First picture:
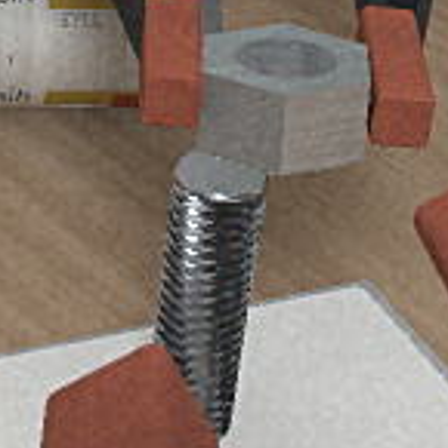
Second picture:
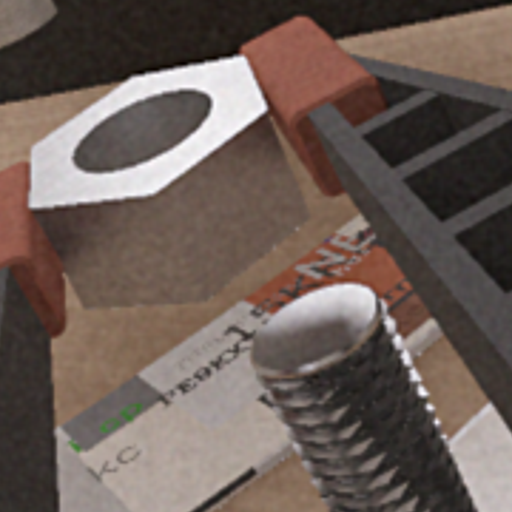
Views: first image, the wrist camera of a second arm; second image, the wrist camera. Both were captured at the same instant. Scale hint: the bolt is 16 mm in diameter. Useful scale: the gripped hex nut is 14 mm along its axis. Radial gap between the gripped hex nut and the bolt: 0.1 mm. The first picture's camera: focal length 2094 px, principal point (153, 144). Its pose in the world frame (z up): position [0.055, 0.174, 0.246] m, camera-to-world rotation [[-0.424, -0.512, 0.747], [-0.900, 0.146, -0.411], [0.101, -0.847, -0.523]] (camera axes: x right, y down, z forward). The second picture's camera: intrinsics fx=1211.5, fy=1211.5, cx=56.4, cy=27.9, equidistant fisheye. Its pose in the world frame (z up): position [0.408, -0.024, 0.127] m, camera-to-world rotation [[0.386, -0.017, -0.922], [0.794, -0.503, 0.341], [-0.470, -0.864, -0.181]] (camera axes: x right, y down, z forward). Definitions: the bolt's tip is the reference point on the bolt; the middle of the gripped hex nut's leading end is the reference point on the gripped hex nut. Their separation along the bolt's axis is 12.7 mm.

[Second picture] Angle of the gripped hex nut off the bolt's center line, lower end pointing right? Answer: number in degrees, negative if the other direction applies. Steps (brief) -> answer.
Lower end at (190, 232)
10 mm back along its center line: (155, 157)
If it were straight, that would be at (149, 156)
The difference has a component of 4.6 px right
At about 9.41 px/mm, that's 4.6 / 9.41 = 0.5 mm
Its rear end leans asin(0.5 / 10) = 3° that way, so its lower end points left
=> -3

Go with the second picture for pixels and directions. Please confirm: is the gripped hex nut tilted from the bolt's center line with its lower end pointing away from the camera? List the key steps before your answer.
If it were straight, the gripped hex nut would be seen about 68° from end-on
It's seen about 61° from end-on
Its rear end leans 68 - 61 = 7° toward the camera, so its lower end points away from the camera
=> Yes

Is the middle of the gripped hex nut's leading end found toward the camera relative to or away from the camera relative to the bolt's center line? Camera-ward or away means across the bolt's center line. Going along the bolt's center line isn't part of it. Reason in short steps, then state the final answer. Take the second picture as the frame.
The second picture: lower end at (190, 232), bolt at (312, 326)
The first picture: lower end at (279, 137), bolt at (221, 171)
Let g be the gap along the axis, d the offset away from the second picture's camera, and s the offset to the right in the second picture
s ≈ -7.0 mm
In the second picture it looks 15.2 mm out along the axis: 0.88 g + 0.48 d + 0.01 s = 15.2
In the first picture it looks 6.7 mm out along the axis: 0.85 g - 0.52 d - 0.08 s = 6.7
Solving: g = 12.6 mm, d = 8.8 mm
=> Away
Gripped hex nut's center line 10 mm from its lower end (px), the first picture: (283, 79)
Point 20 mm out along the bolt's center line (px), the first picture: (236, 66)
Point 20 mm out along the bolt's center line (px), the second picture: (233, 170)
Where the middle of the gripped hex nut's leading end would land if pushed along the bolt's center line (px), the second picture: (239, 323)
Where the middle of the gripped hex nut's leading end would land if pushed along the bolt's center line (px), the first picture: (268, 203)
